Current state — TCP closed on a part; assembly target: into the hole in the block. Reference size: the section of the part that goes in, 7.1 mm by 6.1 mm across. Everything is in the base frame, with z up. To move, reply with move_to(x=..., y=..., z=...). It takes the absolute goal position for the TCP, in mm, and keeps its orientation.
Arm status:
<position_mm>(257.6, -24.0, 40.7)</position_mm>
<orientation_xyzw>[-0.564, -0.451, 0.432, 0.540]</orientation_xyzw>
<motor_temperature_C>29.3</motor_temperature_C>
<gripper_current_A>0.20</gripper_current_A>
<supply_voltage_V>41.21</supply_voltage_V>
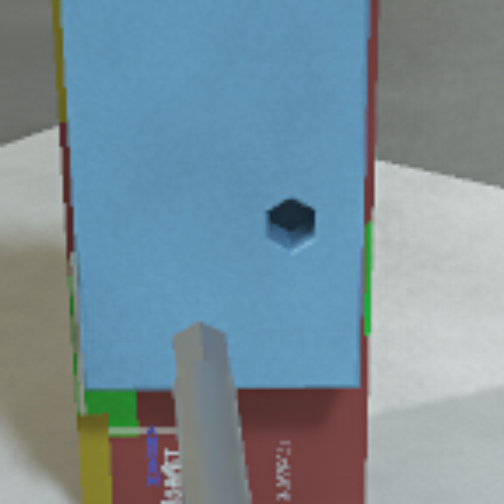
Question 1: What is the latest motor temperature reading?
29.3 C

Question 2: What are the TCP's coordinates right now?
(257.6, -24.0, 40.7)

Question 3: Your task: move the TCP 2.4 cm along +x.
move_to(x=281.6, y=-24.0, z=40.7)
